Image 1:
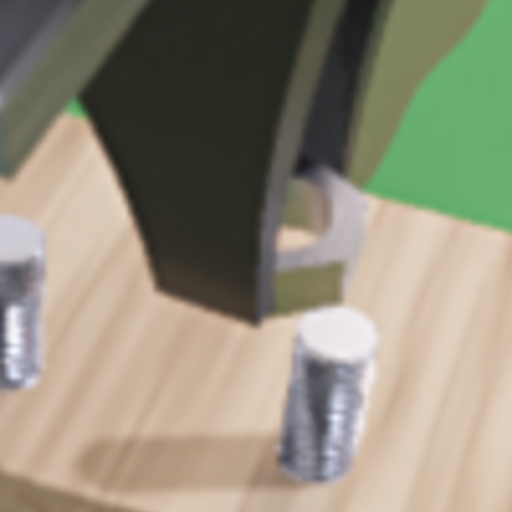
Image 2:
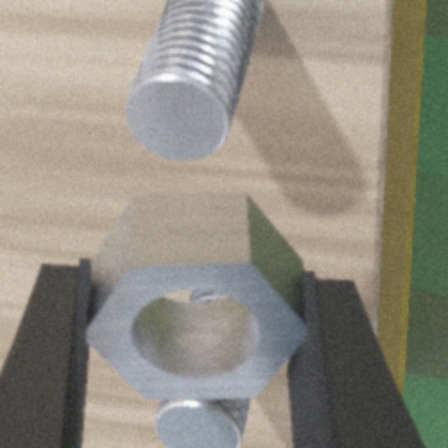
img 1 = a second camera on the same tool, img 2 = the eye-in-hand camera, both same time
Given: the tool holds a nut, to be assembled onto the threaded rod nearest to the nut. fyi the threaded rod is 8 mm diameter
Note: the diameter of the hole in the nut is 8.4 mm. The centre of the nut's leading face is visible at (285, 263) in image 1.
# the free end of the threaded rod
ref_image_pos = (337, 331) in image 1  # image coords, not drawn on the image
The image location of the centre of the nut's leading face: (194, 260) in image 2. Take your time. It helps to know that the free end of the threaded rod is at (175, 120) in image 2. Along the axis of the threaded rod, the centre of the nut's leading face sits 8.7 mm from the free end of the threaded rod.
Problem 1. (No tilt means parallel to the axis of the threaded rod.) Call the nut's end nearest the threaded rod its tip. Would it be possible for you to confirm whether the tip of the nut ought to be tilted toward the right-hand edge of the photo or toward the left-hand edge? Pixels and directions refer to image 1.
It ought to be tilted toward the left-hand edge.

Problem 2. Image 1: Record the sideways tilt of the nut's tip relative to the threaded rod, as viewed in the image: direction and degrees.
Right, 5°

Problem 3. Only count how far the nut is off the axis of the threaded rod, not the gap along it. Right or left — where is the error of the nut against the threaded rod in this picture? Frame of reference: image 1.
Left

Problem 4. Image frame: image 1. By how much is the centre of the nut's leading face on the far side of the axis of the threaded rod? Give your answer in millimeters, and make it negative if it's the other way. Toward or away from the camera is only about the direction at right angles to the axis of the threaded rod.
-2

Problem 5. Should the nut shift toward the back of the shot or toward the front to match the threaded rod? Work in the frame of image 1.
Toward the back

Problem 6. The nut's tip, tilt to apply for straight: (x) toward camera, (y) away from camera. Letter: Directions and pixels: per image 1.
x

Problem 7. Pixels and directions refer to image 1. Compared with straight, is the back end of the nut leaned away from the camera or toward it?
Toward the camera
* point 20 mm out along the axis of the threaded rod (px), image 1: (369, 160)
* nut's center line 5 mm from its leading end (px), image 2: (195, 314)
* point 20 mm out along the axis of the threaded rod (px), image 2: (107, 311)
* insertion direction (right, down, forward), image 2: [0.27, -0.57, 0.77]
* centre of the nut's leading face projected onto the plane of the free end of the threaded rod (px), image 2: (217, 183)
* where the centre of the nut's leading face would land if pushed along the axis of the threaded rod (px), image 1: (274, 334)

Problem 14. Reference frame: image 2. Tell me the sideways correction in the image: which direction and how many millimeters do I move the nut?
Left, 4 mm

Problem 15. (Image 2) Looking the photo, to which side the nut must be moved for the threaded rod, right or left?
Left
